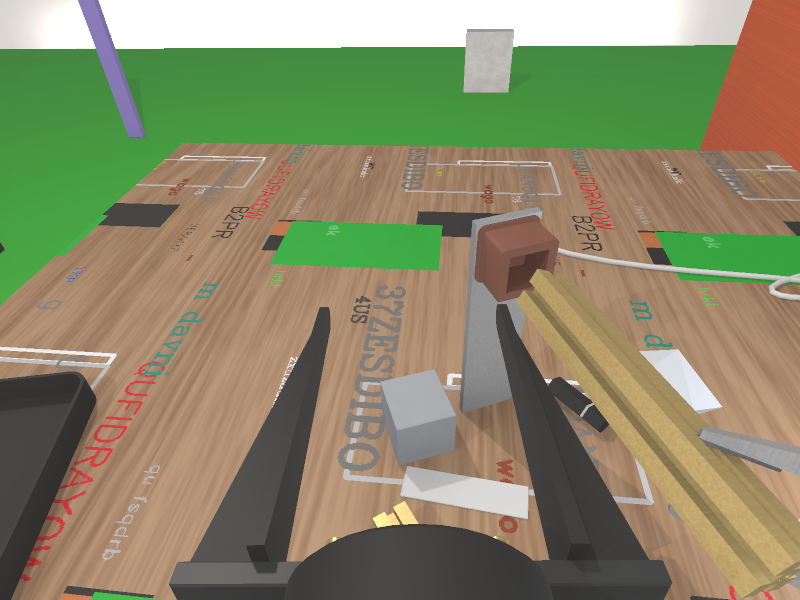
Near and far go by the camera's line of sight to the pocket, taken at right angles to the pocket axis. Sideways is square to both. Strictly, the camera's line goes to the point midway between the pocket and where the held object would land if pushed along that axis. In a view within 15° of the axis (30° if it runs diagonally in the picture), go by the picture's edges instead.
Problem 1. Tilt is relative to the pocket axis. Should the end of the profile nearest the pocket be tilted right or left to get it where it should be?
left
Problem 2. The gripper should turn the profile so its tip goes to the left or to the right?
So the tip goes to the left.
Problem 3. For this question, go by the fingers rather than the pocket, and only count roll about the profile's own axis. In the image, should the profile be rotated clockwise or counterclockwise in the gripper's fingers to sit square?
counterclockwise
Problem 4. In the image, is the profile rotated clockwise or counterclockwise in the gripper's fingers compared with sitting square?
clockwise
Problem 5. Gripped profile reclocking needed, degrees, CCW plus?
+3°
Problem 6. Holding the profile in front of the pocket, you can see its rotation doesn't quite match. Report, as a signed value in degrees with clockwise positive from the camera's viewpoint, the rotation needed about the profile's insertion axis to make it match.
-25 degrees
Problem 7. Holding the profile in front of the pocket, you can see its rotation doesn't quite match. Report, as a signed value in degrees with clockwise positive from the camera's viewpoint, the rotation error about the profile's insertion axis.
+25 degrees
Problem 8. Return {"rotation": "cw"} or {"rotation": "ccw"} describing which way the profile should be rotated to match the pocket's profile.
{"rotation": "ccw"}
